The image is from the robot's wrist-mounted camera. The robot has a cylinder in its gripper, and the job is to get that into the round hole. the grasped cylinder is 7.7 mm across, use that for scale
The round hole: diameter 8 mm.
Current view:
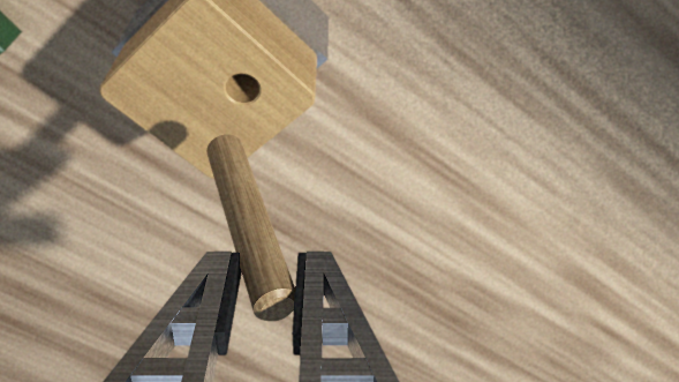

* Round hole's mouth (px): [242, 89]
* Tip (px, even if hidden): [223, 146]
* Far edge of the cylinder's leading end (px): [221, 157]
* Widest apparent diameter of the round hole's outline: 34 px
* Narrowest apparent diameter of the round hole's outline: 29 px
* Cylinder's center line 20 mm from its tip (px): [244, 208]
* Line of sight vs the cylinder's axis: 39 deg
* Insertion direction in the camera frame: [0.00, -0.56, 0.83]
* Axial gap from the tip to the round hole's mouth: 18.0 mm
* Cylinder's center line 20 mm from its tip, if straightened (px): [208, 208]
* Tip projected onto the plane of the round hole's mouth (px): [234, 102]
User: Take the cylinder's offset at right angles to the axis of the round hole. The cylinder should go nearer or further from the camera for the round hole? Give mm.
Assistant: Nearer, 4.0 mm.
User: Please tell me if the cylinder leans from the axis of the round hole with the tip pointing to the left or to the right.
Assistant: Left
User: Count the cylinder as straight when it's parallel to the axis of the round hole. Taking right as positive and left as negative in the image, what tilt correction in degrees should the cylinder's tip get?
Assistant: 19°
